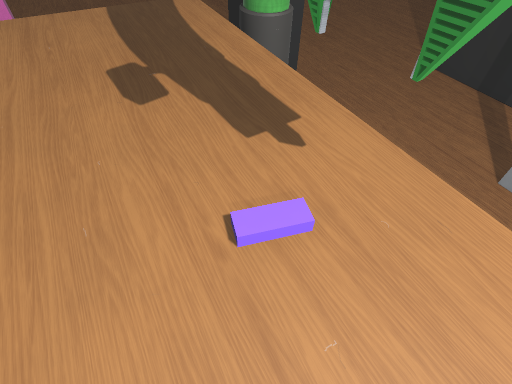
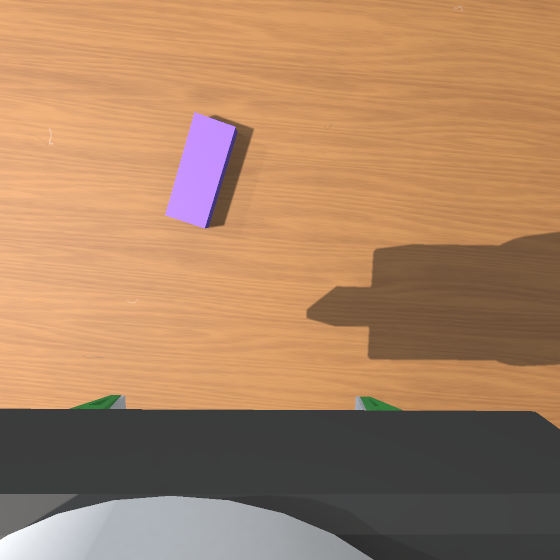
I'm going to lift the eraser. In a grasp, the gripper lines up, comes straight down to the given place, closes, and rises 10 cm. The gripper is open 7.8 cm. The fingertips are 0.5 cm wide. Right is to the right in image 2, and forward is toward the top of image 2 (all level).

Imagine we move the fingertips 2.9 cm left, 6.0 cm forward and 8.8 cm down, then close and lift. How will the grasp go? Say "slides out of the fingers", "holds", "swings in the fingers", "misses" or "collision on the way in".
slides out of the fingers

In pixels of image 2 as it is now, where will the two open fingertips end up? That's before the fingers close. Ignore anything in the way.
(129, 221) and (271, 224)
